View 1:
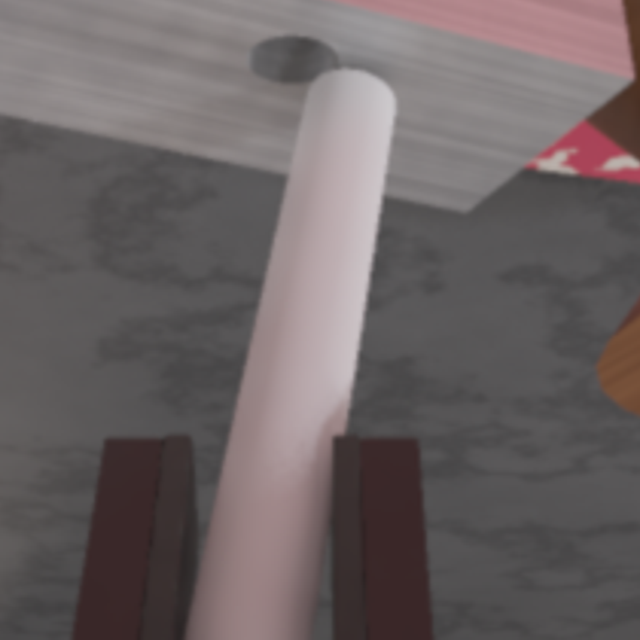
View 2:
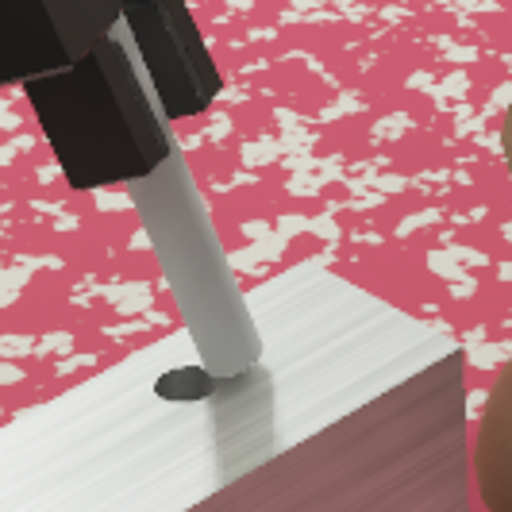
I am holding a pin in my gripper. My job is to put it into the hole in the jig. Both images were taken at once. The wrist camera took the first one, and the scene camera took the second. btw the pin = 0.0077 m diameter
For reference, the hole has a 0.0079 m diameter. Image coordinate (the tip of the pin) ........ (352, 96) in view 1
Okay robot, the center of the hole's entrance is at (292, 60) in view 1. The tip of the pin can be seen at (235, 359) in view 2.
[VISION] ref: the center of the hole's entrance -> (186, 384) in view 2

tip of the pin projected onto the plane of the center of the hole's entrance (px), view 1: (352, 86)
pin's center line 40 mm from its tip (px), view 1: (267, 539)
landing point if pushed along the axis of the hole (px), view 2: (235, 366)
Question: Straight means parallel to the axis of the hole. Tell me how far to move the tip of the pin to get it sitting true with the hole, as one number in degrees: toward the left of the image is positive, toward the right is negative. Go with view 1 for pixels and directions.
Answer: 8.9°
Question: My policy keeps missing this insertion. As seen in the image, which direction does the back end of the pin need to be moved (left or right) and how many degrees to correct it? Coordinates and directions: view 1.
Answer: Right, 8.9 degrees
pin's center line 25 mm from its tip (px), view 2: (168, 202)
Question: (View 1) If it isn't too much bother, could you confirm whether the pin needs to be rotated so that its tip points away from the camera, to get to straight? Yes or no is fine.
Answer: No
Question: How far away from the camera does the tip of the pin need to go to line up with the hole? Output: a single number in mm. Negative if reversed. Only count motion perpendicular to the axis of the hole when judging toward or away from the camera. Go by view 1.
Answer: -4
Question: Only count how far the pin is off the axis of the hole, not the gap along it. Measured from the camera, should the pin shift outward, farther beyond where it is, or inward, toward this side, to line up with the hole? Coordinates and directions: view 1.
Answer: Inward
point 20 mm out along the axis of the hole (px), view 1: (289, 284)
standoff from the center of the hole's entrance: 1 mm
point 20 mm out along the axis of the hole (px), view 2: (178, 246)
